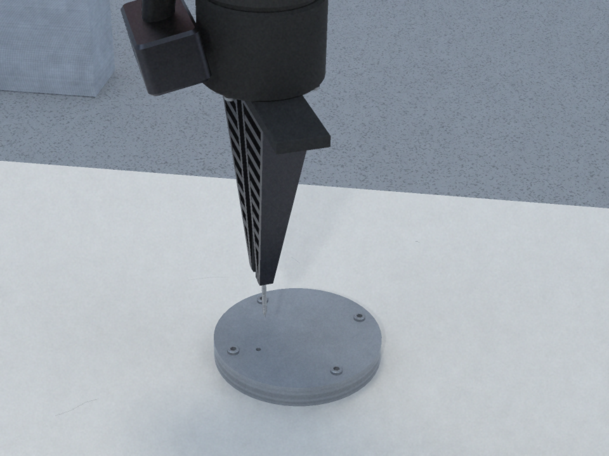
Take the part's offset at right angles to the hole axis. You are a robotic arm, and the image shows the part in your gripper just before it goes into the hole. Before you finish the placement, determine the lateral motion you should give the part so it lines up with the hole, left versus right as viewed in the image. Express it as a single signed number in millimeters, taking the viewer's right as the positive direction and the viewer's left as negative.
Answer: -3 mm

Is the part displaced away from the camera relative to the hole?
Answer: No

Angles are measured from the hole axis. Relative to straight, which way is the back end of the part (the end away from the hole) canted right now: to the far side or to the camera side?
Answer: Far side

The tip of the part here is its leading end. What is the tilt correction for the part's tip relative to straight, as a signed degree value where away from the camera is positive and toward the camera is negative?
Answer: +16°

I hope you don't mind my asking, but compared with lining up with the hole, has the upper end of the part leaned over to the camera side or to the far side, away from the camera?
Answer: Far side
